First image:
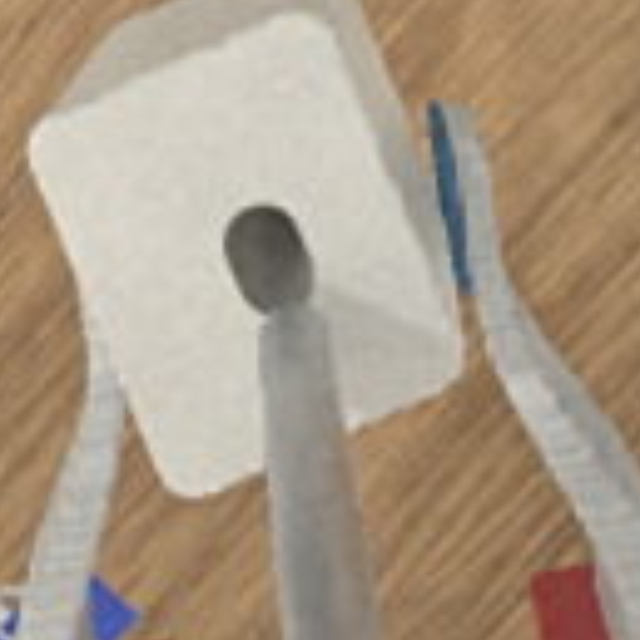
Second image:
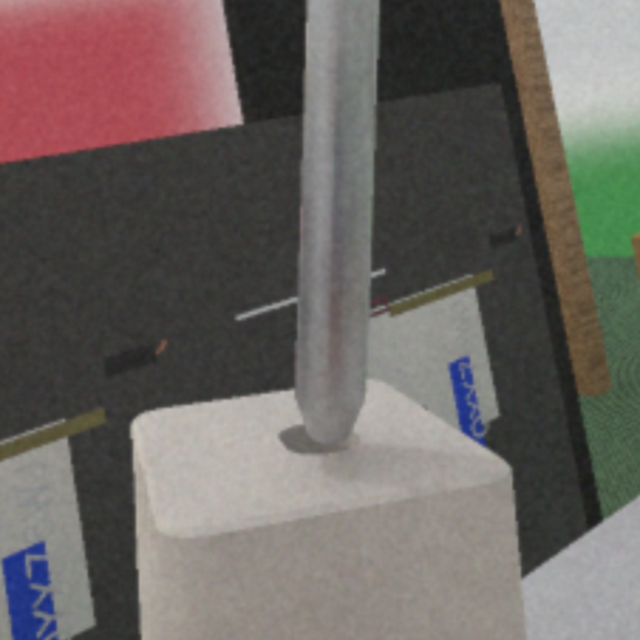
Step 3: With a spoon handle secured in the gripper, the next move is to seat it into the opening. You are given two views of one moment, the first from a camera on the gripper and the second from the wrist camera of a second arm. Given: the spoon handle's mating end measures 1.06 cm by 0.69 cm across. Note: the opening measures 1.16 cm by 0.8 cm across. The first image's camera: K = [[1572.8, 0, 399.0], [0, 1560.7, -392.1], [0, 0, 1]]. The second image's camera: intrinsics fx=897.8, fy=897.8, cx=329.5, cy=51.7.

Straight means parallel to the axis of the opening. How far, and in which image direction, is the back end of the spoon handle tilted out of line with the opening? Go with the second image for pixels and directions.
6° to the right
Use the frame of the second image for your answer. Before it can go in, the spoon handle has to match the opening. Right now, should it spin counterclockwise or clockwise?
counterclockwise
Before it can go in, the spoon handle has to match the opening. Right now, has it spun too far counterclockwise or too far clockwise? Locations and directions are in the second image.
clockwise
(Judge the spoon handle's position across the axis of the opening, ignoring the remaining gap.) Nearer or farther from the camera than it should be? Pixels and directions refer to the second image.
nearer
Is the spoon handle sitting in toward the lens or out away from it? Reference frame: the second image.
in
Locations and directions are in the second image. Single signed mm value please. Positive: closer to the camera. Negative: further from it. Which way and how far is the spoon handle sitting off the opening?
7
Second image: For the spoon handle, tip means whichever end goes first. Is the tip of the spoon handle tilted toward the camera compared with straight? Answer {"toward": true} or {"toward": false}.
{"toward": false}
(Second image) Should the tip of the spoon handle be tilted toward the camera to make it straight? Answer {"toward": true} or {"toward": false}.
{"toward": true}
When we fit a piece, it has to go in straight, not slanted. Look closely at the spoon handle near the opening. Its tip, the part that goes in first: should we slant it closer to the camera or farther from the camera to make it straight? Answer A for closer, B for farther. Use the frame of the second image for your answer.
A
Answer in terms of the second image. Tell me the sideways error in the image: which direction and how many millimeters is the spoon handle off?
Right, 1 mm
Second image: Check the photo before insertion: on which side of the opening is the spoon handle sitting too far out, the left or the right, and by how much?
The right, 1 mm
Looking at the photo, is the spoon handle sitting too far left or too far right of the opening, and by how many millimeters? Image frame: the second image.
Too far right, 1 mm
